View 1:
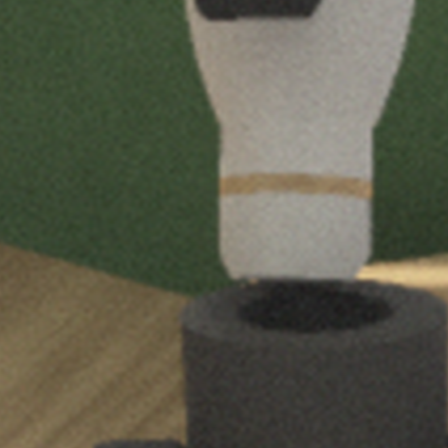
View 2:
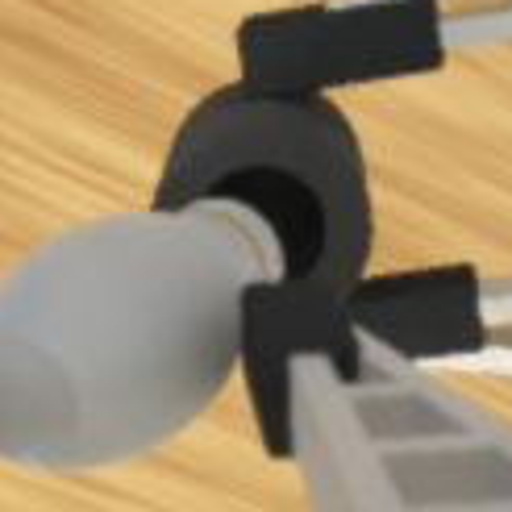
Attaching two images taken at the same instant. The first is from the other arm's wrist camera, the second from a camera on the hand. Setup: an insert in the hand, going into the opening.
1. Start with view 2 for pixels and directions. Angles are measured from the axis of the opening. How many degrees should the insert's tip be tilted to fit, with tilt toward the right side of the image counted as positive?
-17°
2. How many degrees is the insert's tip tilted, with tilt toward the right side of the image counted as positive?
17°
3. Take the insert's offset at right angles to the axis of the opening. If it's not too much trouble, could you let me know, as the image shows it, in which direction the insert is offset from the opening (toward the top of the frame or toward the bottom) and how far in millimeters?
Toward the bottom of the frame, 2.0 mm
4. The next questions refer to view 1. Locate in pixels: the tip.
(293, 280)
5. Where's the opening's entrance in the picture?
(315, 310)
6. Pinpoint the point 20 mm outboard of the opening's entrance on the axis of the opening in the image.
(307, 20)
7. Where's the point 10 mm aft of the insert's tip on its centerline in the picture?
(296, 139)
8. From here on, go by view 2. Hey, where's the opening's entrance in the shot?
(260, 230)
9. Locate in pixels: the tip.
(228, 257)
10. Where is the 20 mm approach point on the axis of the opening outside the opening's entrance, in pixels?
(254, 291)
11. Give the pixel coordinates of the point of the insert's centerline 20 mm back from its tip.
(138, 319)
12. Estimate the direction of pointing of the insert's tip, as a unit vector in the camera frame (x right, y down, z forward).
[0.38, -0.26, 0.89]
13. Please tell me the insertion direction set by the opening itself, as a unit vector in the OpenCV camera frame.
[0.09, -0.28, 0.96]
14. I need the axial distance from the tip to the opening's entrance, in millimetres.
1.5
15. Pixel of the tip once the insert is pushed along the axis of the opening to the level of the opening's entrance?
(229, 252)
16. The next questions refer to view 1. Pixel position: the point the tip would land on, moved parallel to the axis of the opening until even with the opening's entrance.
(294, 300)
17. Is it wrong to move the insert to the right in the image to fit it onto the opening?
No
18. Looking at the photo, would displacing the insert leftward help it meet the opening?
No
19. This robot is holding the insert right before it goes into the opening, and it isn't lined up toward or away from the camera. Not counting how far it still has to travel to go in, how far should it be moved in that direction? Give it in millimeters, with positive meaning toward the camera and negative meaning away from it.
+2.9 mm
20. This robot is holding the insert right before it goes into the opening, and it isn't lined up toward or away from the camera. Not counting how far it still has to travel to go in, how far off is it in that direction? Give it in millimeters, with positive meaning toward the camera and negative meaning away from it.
-2.9 mm
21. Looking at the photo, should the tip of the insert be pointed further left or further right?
It should be pointed further right.
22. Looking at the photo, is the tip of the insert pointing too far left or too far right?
It's pointing too far left.
